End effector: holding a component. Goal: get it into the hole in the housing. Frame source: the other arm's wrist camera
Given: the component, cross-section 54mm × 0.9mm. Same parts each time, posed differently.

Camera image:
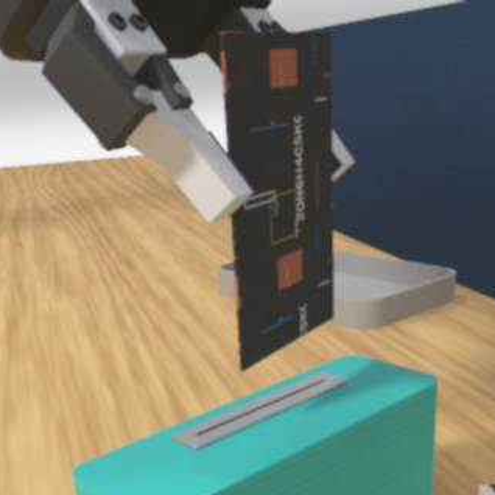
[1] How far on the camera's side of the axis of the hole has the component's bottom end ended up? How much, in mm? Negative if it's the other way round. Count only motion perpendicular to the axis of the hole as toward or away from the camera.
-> -7.9

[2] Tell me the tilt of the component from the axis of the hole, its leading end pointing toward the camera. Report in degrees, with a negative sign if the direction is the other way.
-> 0

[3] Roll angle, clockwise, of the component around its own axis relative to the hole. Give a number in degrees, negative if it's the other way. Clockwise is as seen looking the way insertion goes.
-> -13

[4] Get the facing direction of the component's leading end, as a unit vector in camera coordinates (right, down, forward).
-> [0.06, 0.93, 0.37]

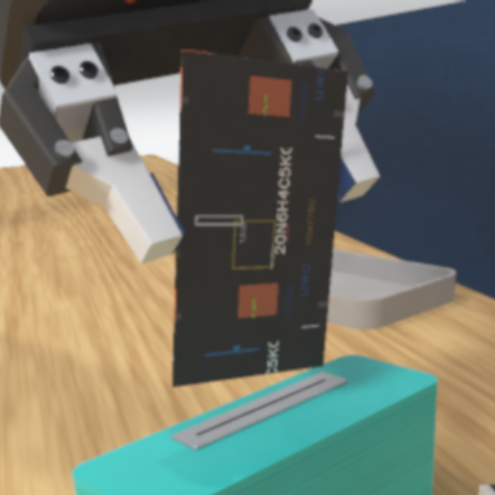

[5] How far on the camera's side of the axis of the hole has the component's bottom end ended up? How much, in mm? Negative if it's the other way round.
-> 3.3

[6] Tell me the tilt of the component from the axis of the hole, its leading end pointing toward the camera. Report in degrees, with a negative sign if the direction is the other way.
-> 6

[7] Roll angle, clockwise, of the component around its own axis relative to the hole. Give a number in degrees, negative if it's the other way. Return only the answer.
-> 8

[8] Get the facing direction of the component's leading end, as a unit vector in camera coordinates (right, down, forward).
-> [-0.05, 0.96, 0.28]

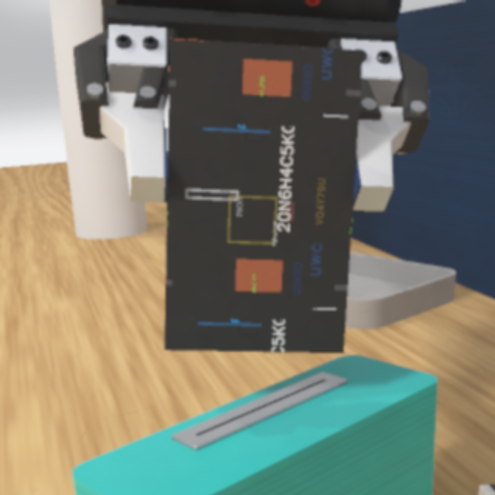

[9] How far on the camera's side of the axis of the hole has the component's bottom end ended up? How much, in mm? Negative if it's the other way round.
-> -2.8

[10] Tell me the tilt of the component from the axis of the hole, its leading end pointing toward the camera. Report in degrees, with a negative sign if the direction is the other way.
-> 11

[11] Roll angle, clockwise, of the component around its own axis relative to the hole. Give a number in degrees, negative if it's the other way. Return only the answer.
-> 36

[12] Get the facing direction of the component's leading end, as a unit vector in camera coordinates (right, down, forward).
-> [-0.03, 0.98, 0.19]

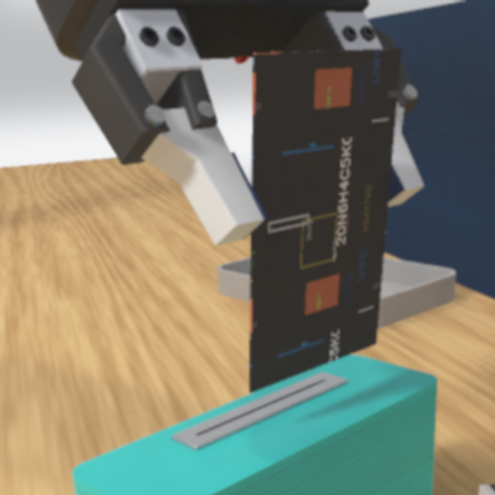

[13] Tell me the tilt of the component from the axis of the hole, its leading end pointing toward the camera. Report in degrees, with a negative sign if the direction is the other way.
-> -3

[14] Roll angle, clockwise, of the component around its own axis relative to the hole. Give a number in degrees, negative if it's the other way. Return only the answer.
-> 1

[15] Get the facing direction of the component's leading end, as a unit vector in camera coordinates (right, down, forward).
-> [0.00, 0.91, 0.42]

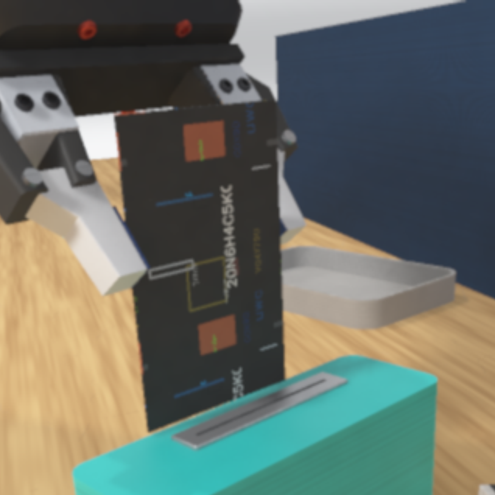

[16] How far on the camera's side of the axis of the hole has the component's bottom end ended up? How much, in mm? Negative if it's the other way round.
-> -2.0

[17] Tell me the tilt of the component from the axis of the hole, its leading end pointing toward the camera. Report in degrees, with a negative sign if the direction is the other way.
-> 0

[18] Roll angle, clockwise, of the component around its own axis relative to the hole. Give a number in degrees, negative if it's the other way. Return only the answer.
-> 2

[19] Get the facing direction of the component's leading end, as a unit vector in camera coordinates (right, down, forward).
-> [0.06, 0.93, 0.37]

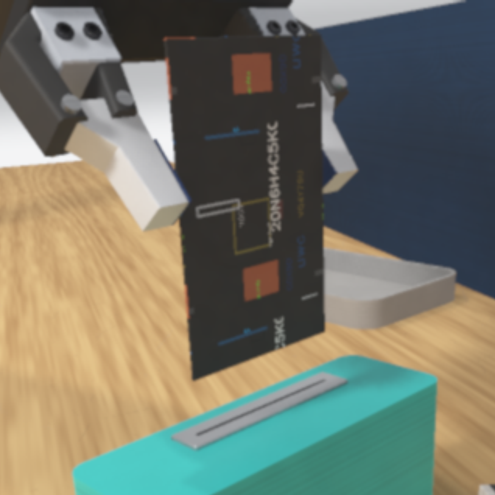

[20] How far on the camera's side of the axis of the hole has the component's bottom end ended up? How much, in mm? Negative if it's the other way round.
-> 0.0

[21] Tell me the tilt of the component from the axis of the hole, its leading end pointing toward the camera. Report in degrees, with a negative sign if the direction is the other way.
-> 0

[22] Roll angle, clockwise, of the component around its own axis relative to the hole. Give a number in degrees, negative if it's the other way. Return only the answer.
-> 0

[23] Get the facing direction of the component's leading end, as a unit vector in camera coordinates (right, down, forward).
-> [0.06, 0.93, 0.37]

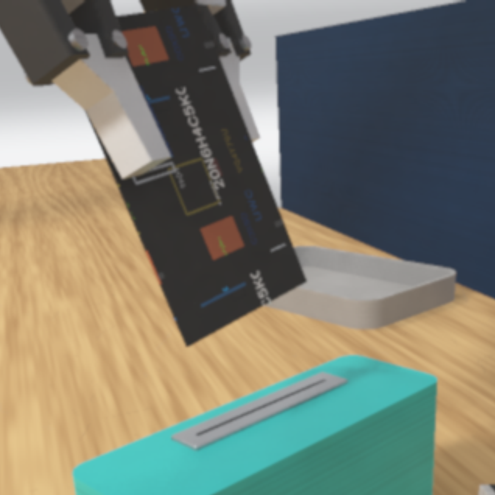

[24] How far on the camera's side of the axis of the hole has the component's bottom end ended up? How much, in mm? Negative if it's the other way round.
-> 1.7

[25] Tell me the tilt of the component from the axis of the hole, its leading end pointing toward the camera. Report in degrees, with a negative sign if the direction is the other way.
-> 10

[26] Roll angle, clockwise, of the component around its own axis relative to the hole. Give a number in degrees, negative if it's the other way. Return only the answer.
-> -6

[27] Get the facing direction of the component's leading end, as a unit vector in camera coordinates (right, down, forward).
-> [0.38, 0.91, 0.18]

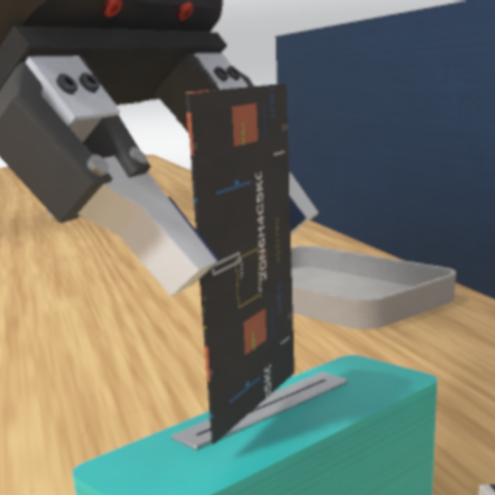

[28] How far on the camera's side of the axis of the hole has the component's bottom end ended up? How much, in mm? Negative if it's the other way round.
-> 10.2

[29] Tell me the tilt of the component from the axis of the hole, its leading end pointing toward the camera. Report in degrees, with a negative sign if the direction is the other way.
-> 0

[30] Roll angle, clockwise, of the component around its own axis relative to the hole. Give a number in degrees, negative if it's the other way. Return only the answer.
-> -20

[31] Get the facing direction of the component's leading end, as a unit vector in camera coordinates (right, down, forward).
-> [0.06, 0.93, 0.37]
